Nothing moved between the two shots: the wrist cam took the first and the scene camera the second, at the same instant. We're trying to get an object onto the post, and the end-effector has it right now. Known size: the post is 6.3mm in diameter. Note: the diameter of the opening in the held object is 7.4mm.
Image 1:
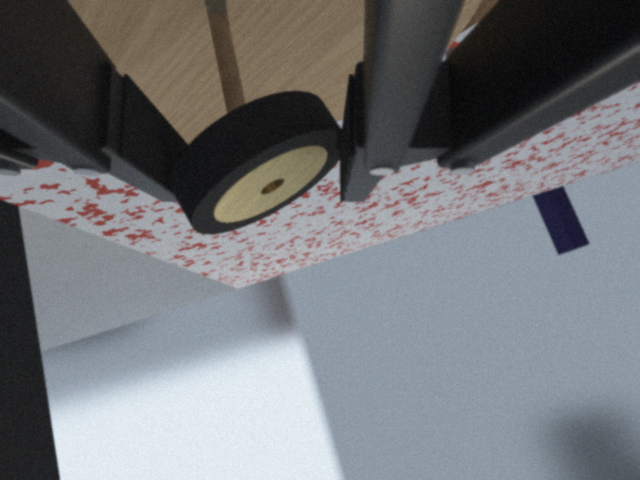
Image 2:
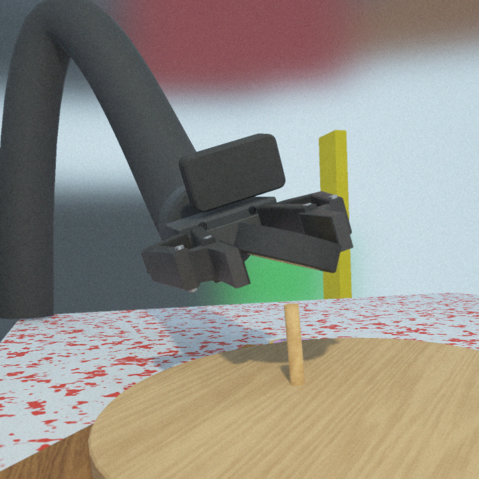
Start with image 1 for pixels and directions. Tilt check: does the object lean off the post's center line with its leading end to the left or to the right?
Left
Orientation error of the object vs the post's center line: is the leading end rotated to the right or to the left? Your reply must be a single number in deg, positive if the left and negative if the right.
19
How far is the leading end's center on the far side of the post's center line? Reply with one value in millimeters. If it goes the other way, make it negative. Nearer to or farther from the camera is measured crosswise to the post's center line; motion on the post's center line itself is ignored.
-15
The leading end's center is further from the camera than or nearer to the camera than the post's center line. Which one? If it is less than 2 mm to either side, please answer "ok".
Nearer
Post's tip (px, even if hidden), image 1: [238, 117]
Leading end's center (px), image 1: [249, 149]
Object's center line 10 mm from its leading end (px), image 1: [268, 179]
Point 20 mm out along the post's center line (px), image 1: [250, 178]
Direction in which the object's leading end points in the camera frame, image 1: [-0.52, -0.84, 0.17]
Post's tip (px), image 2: [291, 304]
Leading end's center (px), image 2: [283, 261]
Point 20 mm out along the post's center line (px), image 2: [287, 258]
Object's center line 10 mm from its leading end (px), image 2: [288, 240]
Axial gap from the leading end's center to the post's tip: 17 mm
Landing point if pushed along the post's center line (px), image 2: [286, 298]
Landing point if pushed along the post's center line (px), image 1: [238, 93]
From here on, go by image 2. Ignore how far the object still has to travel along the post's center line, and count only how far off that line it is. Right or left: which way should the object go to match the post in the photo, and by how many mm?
Right, 2 mm
